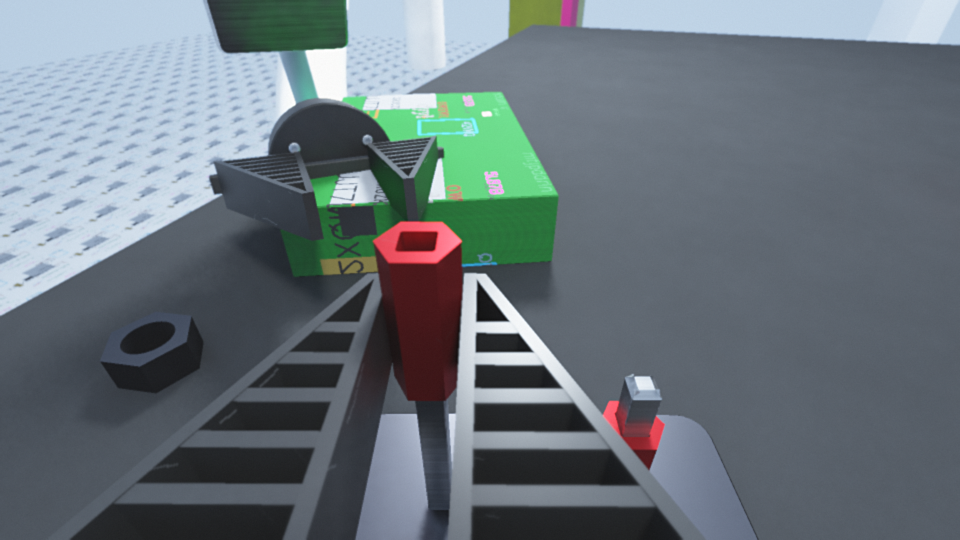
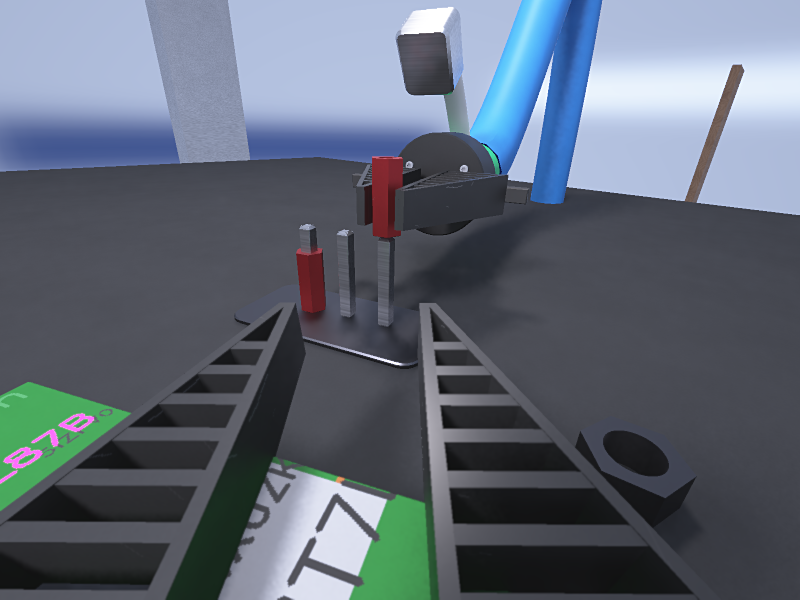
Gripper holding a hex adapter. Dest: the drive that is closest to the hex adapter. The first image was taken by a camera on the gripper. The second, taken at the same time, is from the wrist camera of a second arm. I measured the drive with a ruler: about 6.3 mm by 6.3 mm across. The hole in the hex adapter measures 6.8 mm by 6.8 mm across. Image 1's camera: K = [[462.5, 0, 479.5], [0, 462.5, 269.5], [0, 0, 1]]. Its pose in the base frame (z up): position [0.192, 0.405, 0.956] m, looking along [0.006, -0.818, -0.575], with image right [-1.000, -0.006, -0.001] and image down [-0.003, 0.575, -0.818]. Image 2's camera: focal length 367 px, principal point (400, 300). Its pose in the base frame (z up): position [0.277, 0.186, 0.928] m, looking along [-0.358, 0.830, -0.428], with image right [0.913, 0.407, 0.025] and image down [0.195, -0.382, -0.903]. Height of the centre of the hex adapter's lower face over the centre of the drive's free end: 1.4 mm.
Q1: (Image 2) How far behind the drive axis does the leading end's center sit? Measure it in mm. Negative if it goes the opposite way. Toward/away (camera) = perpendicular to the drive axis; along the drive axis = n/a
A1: -0.1
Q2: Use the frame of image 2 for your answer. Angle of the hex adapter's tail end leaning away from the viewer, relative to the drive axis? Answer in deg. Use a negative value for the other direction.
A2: 0
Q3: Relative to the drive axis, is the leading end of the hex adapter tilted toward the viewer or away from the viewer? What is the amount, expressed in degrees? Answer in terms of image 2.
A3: 0°
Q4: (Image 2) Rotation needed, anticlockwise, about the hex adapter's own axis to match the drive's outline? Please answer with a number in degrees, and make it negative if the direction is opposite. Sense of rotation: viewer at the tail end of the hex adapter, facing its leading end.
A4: 0
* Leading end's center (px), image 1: (429, 377)
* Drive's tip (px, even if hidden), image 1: (430, 382)
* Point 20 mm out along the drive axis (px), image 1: (423, 309)
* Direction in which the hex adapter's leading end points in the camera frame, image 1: [0.00, 0.82, 0.57]
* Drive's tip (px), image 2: (386, 236)
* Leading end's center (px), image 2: (386, 233)
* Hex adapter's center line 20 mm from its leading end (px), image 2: (386, 190)
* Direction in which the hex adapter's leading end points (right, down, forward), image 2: [-0.03, 0.90, 0.43]
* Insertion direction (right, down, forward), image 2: [-0.03, 0.90, 0.43]
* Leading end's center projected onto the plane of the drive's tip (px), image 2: (386, 236)
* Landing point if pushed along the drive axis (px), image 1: (430, 381)
